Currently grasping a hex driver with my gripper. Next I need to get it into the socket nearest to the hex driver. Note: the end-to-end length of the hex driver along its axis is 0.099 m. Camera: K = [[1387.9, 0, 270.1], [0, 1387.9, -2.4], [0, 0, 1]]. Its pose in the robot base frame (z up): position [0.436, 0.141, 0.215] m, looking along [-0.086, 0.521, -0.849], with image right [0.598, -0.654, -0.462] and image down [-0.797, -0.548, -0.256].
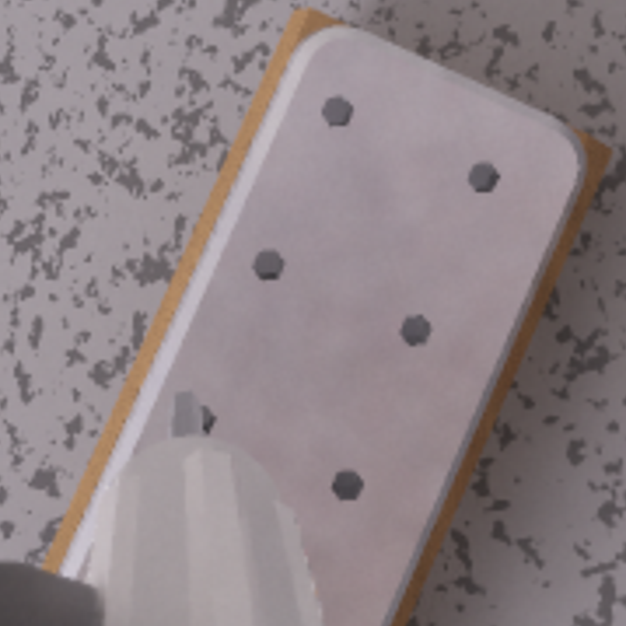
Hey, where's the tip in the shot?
[184, 405]

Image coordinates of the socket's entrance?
[198, 420]

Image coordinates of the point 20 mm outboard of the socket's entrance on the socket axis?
[202, 466]

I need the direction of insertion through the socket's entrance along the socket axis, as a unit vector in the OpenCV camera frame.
[-0.07, 0.02, 1.00]

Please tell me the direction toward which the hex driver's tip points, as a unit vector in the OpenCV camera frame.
[-0.07, 0.02, 1.00]

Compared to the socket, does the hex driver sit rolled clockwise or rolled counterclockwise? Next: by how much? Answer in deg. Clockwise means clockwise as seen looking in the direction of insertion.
Can't tell exactly from this view: somewhere between 3.0° clockwise and 25.0° counterclockwise. A closer look or another angle would help.

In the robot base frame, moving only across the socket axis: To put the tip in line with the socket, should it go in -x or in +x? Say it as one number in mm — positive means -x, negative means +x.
5

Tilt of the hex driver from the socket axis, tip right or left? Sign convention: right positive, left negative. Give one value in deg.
0.0

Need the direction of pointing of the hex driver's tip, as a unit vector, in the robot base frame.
[-0.15, 0.56, -0.82]

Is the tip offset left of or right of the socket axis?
left

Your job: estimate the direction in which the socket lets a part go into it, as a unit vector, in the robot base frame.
[-0.15, 0.56, -0.82]

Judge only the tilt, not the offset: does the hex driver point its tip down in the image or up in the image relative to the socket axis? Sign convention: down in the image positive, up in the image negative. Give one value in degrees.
0.0

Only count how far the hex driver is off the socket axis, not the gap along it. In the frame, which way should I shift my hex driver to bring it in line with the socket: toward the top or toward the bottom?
bottom

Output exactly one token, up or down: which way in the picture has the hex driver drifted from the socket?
up
